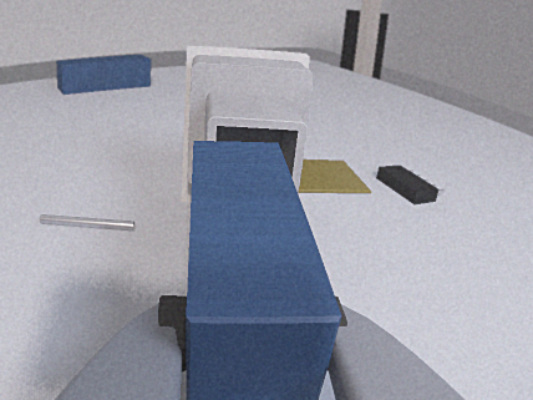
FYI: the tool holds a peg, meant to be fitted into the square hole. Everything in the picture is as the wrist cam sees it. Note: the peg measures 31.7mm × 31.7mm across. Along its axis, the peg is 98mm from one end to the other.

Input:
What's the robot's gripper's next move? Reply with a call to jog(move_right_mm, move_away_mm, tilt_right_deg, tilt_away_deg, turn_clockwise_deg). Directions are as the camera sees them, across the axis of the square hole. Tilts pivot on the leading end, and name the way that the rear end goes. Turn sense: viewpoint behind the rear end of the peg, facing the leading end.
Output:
jog(8.9, -0.2, 0, -2, 2)
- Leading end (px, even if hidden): [234, 179]
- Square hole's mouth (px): [254, 166]
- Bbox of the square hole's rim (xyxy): [211, 125, 298, 203]
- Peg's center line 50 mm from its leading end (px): [243, 251]
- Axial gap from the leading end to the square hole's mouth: 8 mm
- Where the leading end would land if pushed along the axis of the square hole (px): [232, 170]
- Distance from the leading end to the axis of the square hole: 9 mm
